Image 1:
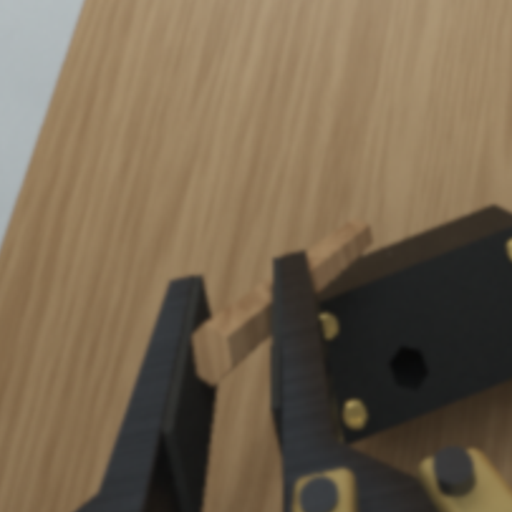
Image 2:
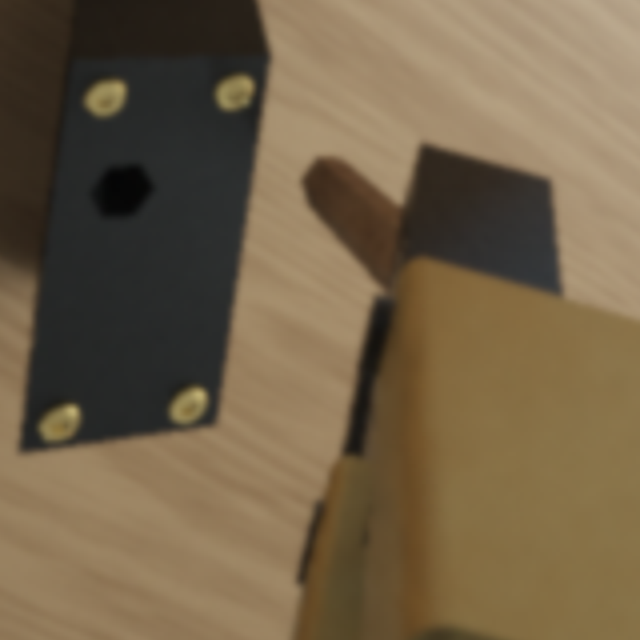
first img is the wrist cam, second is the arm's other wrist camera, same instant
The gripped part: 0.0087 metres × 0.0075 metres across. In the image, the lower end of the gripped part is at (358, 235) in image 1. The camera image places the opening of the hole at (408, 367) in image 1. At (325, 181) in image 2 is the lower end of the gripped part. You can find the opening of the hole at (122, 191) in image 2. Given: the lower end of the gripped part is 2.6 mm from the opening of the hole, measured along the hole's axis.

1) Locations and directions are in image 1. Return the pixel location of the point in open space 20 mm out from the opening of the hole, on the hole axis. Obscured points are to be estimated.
(418, 398)
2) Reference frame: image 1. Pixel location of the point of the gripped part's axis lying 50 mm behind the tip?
(277, 299)
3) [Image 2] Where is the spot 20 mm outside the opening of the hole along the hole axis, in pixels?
(121, 282)
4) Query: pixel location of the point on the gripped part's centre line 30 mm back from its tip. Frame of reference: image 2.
(377, 232)
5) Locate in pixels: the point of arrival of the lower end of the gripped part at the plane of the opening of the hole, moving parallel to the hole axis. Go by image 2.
(322, 172)
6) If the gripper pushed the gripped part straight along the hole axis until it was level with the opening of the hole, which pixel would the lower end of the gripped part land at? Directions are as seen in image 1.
(357, 234)
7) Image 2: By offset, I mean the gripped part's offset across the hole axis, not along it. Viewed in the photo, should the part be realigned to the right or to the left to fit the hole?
Left
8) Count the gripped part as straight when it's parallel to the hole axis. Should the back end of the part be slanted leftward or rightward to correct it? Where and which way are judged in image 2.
It should be slanted leftward.
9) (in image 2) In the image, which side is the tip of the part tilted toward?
Left
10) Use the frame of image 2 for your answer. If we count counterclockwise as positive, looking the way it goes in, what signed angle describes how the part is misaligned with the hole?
-8°
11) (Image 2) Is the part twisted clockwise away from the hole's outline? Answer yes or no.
Yes
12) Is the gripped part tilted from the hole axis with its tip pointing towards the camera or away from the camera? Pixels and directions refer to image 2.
away
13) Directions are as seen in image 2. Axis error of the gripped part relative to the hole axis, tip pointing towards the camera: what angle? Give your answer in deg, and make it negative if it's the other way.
-20
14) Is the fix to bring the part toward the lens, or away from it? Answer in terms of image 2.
Toward the lens, 7.4 mm.
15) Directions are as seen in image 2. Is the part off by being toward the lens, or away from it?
Away from the lens, 7.4 mm.
